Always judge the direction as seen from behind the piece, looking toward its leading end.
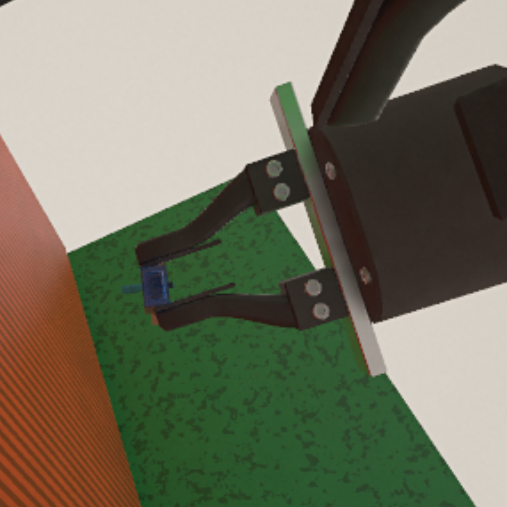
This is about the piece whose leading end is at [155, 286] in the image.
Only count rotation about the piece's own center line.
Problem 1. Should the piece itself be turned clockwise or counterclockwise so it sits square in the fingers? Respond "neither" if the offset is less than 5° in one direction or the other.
clockwise
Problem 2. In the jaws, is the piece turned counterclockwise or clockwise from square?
counterclockwise
